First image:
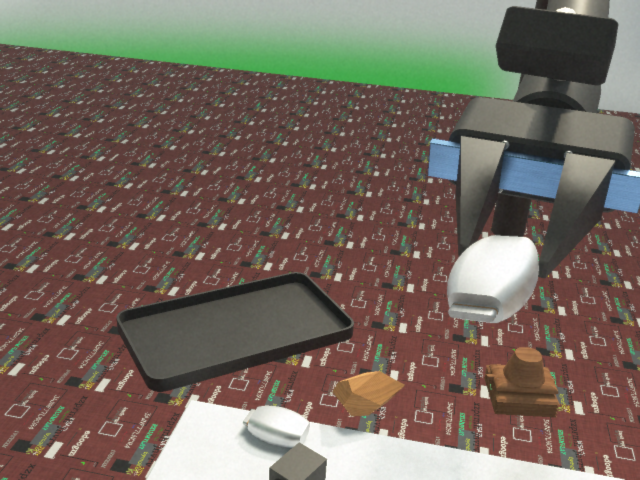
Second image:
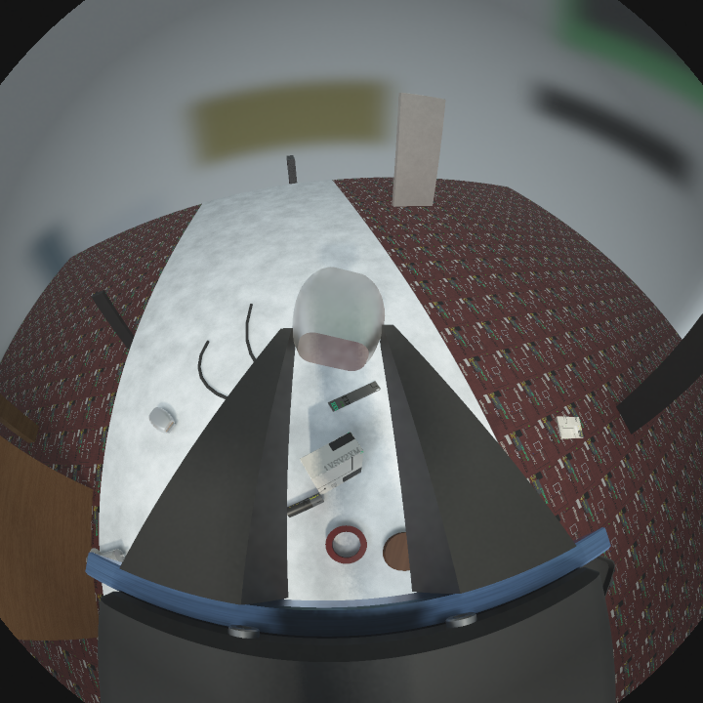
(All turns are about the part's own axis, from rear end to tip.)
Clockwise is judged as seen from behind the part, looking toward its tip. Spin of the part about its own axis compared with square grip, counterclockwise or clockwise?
Clockwise

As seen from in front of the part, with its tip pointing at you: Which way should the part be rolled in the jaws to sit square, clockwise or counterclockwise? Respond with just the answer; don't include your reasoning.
Clockwise

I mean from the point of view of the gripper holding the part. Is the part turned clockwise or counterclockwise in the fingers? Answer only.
Clockwise

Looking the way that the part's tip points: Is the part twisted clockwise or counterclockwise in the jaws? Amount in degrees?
Clockwise, 14°
